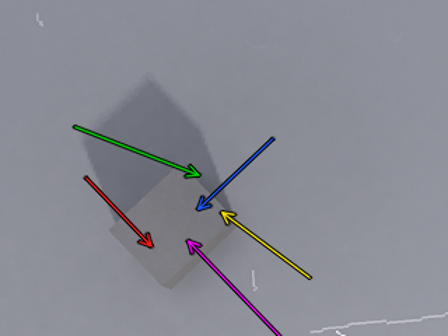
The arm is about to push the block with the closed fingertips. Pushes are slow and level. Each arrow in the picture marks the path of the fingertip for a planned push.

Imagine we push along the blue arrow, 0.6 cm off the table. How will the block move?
It slides along with almost no turn.
